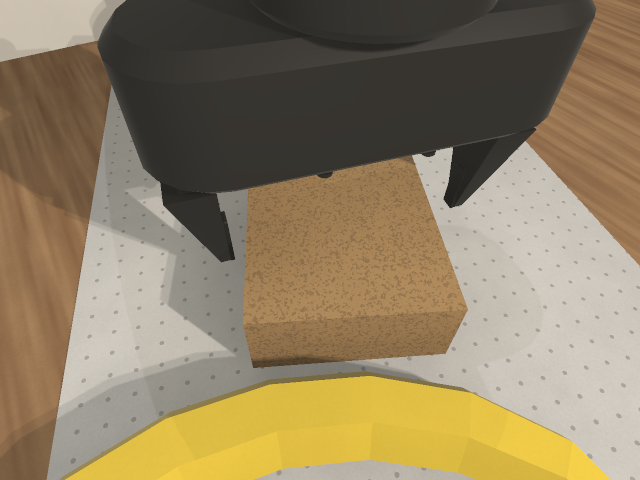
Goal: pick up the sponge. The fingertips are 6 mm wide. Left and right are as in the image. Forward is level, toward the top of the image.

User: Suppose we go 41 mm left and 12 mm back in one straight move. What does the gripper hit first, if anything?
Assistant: The sponge
